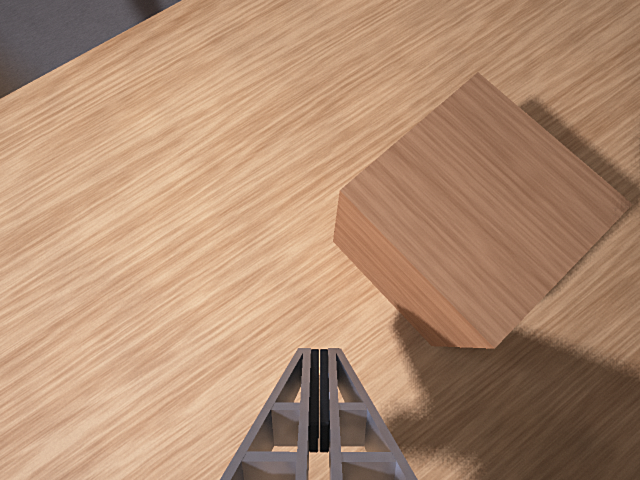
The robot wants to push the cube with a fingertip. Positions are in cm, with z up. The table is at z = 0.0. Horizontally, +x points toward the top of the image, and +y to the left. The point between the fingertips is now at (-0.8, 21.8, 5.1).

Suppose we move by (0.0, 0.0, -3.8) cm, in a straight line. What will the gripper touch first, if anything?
Nothing
